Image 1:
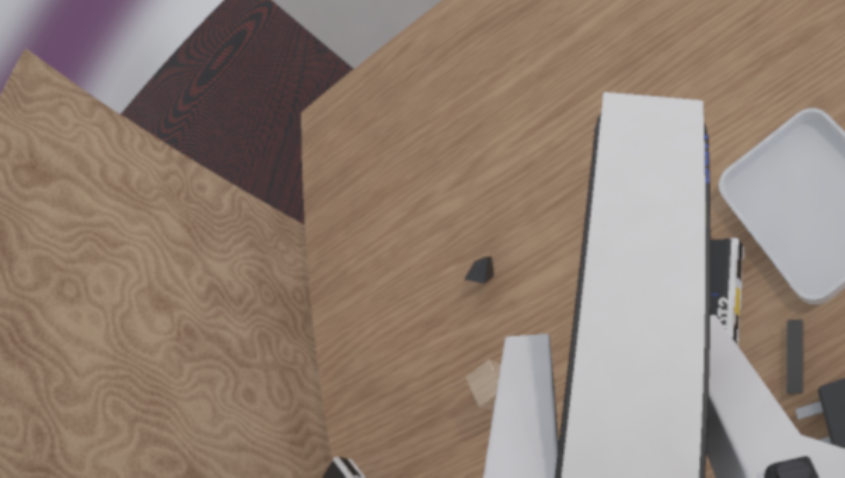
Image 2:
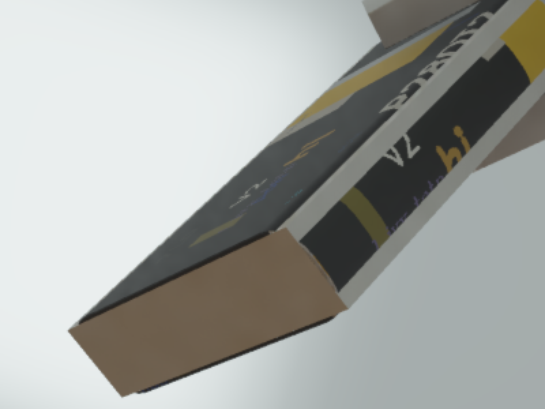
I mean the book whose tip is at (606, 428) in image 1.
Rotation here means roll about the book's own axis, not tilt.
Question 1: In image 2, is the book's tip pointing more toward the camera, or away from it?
toward

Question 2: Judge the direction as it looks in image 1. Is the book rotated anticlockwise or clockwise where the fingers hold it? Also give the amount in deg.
clockwise, 12°
